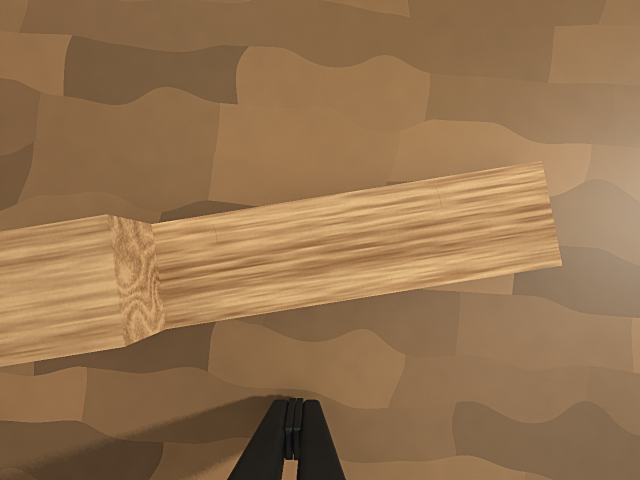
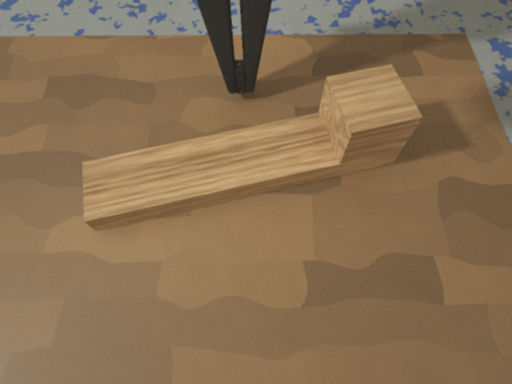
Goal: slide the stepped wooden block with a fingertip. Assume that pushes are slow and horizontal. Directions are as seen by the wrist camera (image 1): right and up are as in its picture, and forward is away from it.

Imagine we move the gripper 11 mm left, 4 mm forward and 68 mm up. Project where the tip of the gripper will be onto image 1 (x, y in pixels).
[266, 215]

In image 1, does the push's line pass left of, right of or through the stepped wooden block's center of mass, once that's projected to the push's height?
Right of it

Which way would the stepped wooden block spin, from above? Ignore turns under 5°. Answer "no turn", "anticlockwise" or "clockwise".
anticlockwise

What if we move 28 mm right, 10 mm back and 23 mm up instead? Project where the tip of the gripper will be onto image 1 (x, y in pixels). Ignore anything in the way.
[381, 352]
